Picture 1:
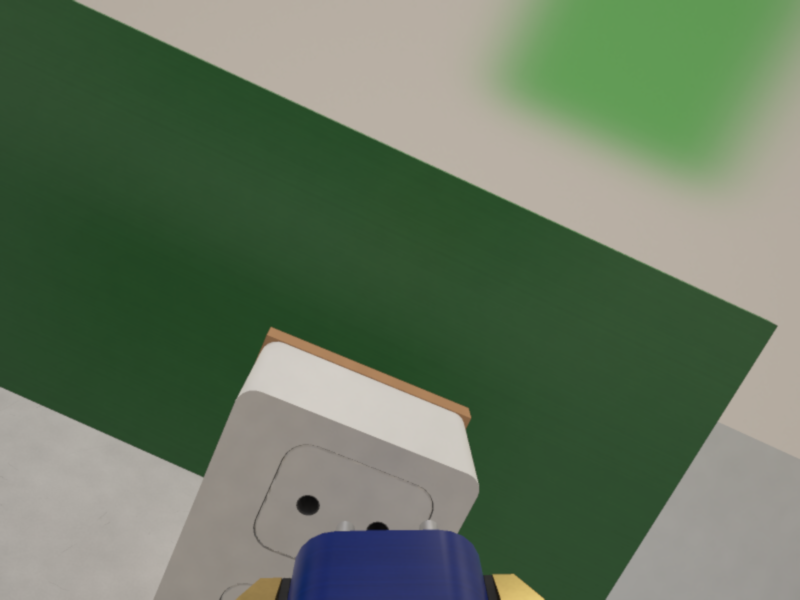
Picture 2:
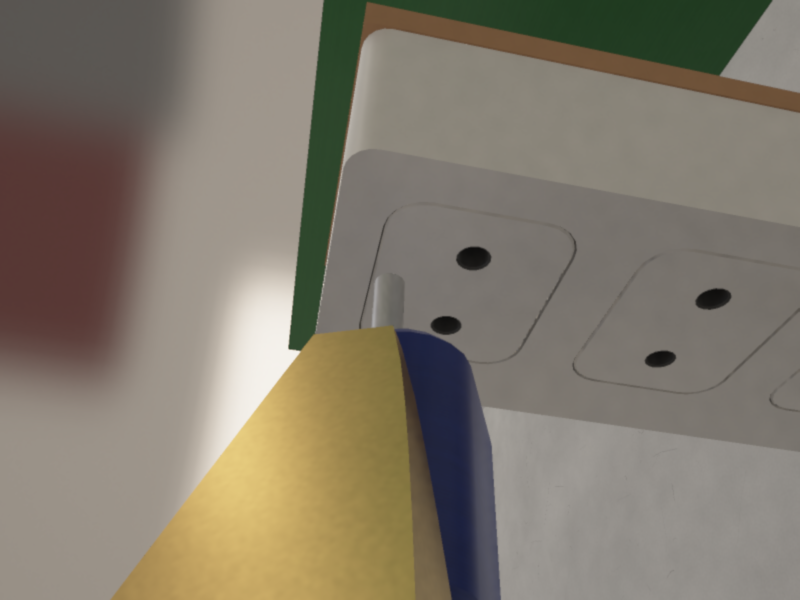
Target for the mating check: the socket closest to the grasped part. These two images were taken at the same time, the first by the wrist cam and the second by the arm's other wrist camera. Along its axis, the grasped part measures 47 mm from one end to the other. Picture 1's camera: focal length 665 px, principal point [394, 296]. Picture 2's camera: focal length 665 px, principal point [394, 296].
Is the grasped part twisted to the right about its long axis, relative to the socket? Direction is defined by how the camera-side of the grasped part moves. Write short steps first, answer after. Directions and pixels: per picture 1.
Across its tip, its midline runs from [336, 528] to [437, 526]
Matched to the socket, that would run from [340, 509] to [432, 544]
So it's rolled about 24° to the left
Answer: no
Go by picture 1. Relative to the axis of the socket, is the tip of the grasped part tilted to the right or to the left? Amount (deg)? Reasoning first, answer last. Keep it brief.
Tip at [387, 527]
20 mm back along its center line: [387, 588]
If it were straight, that would be at [386, 587]
The difference has a component of 0.7 px to the right
At about 4.99 px/mm, that's 0.7 / 4.99 = 0.1 mm
Its rear end leans asin(0.1 / 20) = 0° that way
Answer: 0°
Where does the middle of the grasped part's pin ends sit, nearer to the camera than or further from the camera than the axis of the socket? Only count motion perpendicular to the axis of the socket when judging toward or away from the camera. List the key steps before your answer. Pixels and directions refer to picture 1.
Picture 1: tip at [387, 527], socket at [343, 518]
Picture 2: tip at [404, 320], socket at [459, 294]
Let g be the gap along the axis, d the offset away from picture 1's camera, and s the offset to the right in picture 1
s ≈ 10.7 mm
In picture 1 it looks 1.0 mm out along the axis: 0.56 g + 0.82 d - 0.04 s = 1.0
In picture 2 it looks 4.0 mm out along the axis: 0.76 g - 0.05 d - 0.65 s = 4.0
Solving: g = 13.9 mm, d = -7.8 mm
Answer: nearer
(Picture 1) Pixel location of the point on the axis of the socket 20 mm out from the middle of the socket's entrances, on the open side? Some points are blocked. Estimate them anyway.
[337, 571]
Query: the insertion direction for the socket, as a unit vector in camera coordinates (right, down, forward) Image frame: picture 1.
[-0.01, -0.27, 0.96]
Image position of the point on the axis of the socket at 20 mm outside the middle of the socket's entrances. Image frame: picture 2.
[460, 389]
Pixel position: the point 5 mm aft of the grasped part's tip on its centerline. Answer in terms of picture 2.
[403, 346]
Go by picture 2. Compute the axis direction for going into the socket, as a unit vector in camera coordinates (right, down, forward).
[0.05, -0.76, 0.64]
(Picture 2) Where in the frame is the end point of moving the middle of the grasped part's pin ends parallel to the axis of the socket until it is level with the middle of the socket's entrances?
[407, 256]
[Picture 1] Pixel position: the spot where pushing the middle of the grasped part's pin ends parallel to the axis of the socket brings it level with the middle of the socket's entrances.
[387, 493]
